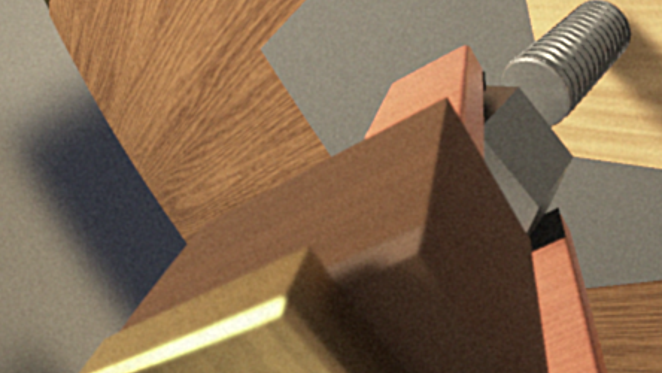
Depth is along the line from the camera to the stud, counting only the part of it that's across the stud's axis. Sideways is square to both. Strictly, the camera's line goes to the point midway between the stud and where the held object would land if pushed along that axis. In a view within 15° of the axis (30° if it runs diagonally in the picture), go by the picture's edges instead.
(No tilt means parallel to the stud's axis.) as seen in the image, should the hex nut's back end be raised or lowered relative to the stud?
it should be raised.
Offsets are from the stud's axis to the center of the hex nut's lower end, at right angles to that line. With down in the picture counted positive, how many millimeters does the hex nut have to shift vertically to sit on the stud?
-4 mm
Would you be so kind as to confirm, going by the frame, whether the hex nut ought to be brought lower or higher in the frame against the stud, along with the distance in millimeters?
Higher, 4 mm
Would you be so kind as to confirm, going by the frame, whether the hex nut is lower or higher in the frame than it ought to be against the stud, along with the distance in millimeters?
Lower, 4 mm
